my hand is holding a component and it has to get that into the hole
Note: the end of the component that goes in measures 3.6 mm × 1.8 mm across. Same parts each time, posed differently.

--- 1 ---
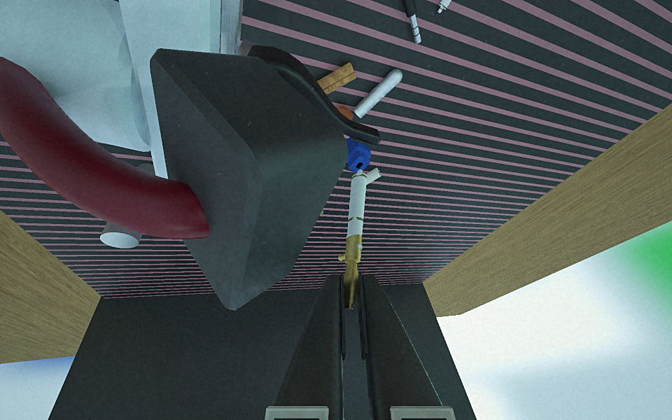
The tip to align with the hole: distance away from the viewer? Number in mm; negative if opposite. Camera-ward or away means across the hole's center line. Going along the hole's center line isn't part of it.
-2
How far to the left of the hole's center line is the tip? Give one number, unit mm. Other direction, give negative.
0
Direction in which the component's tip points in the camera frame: [0.12, -0.89, 0.45]

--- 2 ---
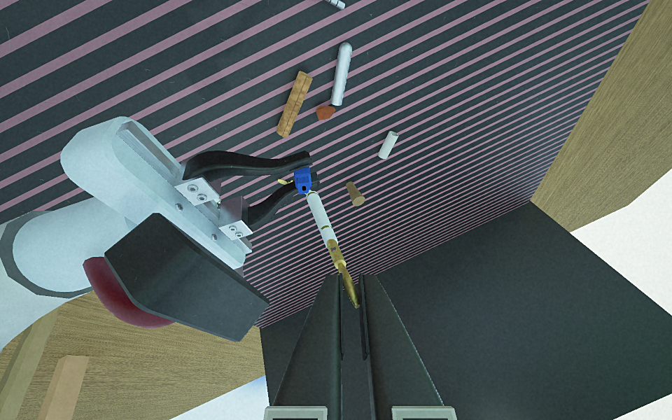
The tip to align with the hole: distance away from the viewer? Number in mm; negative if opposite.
8
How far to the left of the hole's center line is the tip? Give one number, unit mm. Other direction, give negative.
-3
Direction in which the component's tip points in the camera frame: [-0.33, -0.71, 0.62]

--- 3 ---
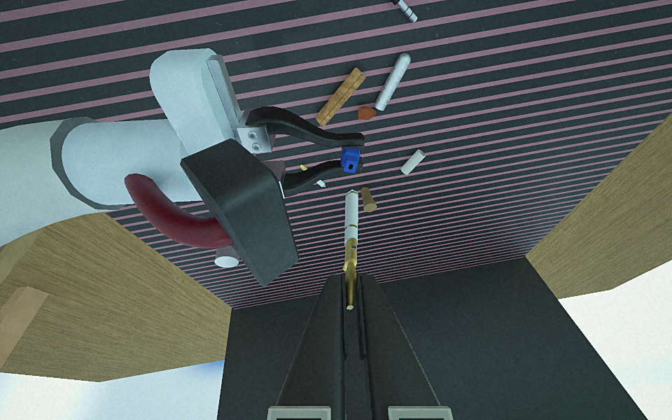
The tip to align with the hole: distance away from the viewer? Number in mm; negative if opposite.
0
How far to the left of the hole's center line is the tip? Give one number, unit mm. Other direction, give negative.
0
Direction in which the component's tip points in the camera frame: [0.07, -0.72, 0.69]

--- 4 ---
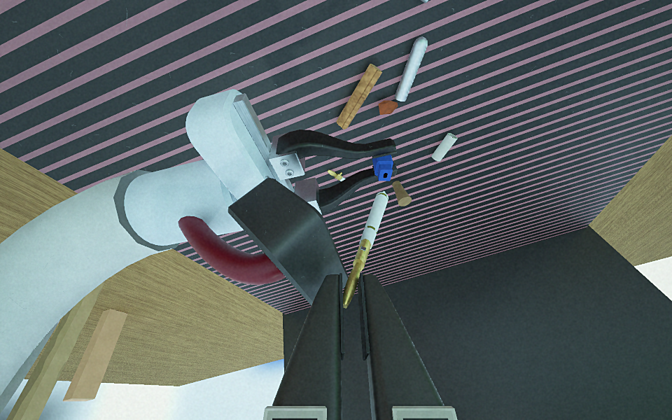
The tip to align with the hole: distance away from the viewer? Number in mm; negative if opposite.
4
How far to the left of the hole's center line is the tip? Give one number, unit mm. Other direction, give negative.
3
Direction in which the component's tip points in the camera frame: [0.36, -0.69, 0.62]

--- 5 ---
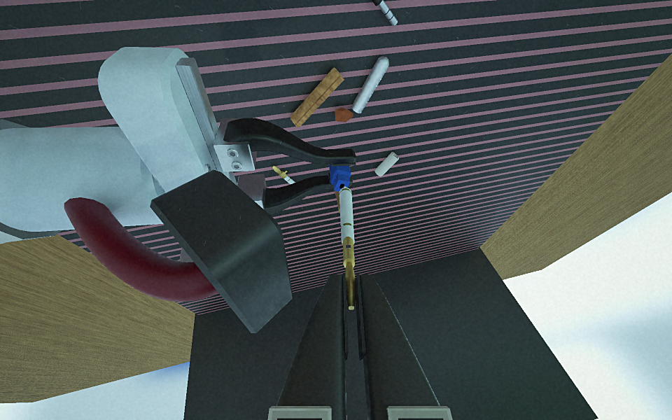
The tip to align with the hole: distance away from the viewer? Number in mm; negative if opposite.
4
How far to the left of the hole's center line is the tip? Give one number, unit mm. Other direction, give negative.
-2
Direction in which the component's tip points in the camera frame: [0.00, -0.75, 0.67]

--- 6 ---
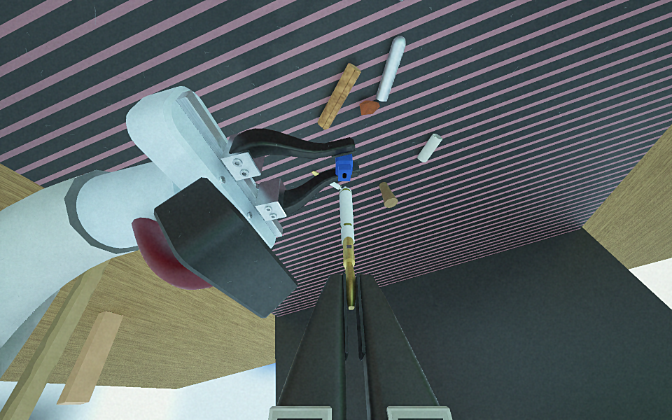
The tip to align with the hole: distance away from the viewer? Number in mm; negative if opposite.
0
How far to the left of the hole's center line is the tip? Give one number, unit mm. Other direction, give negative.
0
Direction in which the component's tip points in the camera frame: [0.00, -0.75, 0.67]

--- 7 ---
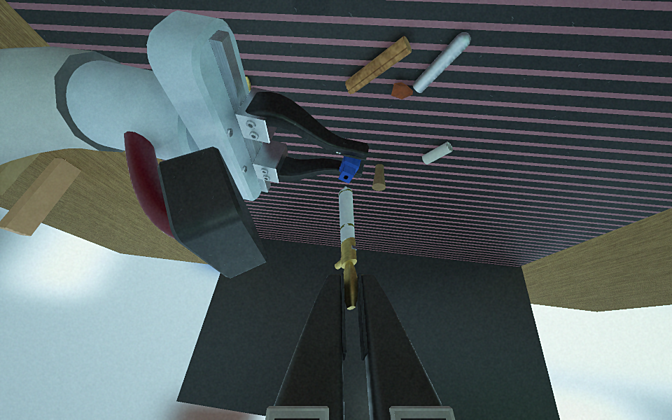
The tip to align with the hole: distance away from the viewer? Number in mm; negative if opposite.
6
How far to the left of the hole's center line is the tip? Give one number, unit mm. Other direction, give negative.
-1
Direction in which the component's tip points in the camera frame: [0.00, -0.75, 0.67]

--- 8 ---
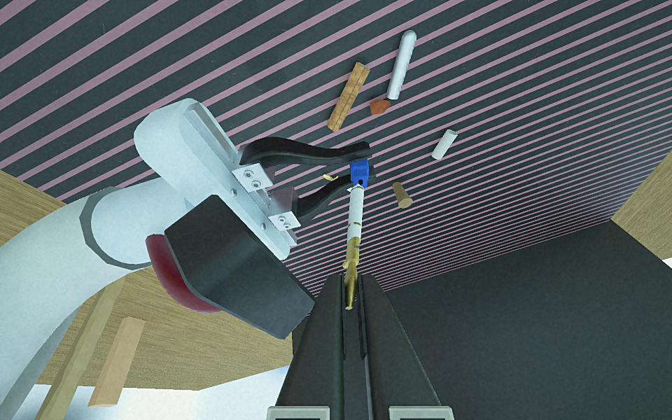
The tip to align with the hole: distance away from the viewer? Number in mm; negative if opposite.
0
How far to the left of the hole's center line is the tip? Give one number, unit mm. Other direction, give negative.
2
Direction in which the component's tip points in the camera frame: [0.12, -0.77, 0.63]
